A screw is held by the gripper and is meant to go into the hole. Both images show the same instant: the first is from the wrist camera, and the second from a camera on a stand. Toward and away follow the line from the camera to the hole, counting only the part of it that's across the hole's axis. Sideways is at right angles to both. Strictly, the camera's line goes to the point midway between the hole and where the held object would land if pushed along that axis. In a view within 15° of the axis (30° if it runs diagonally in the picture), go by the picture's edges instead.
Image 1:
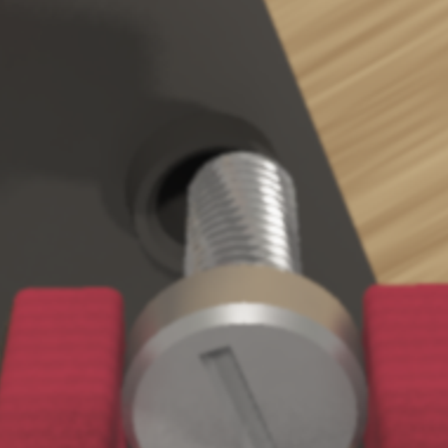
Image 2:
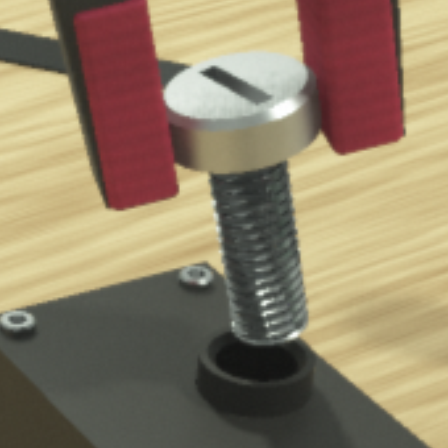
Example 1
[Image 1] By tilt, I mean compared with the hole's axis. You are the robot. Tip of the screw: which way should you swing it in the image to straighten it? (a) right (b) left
b

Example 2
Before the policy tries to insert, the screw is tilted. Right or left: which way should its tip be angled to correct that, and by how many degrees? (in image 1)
Left, 11 degrees

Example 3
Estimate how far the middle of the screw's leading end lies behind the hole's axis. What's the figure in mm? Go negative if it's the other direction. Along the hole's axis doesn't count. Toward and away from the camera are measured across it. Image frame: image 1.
-2

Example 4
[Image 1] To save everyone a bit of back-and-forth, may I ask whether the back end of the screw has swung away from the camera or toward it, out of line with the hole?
Toward

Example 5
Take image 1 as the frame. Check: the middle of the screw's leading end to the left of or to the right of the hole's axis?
right

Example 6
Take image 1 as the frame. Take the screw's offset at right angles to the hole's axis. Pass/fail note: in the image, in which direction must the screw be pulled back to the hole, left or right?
Left
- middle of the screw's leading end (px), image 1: [241, 197]
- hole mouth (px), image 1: [213, 207]
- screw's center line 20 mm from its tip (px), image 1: [243, 294]
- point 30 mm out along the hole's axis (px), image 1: [278, 358]
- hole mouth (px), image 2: [257, 354]
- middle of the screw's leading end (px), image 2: [271, 326]
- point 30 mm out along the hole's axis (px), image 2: [276, 177]
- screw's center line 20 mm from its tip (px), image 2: [254, 212]
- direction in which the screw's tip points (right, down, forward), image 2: [0.20, 0.79, 0.59]
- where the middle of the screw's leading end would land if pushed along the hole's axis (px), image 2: [269, 344]
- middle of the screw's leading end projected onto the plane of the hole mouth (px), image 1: [235, 183]

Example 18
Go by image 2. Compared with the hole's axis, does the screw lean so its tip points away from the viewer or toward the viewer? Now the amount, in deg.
2° away

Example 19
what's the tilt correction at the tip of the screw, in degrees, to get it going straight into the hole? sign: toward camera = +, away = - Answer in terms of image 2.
+2°
